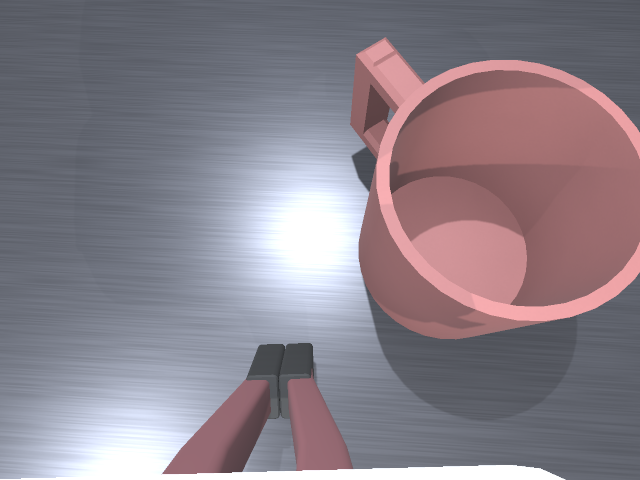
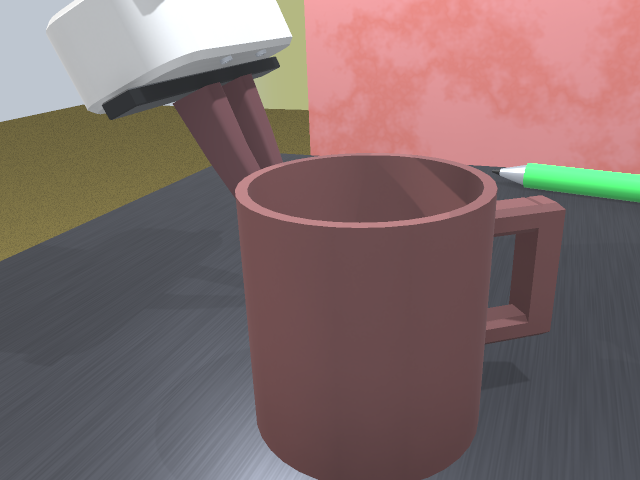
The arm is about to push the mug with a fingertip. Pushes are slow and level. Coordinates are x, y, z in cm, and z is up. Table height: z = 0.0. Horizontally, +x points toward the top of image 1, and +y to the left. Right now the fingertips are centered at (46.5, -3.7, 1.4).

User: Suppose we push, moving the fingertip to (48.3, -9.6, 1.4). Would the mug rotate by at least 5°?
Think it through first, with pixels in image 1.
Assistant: The push goes from (286, 362) to (439, 312).
In image 1, it goes mostly right.
The center of mass is at (456, 216). Projected to the push's height, it's at (443, 231).
The push's line passes below the center of mass.
Pushing right, below the center of mass, turns it counterclockwise.
Answer: Yes.

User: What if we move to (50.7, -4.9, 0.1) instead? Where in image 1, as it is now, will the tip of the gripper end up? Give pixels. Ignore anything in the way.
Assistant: (317, 260)

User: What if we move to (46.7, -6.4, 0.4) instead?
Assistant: (357, 355)

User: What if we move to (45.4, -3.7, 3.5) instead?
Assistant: (279, 397)
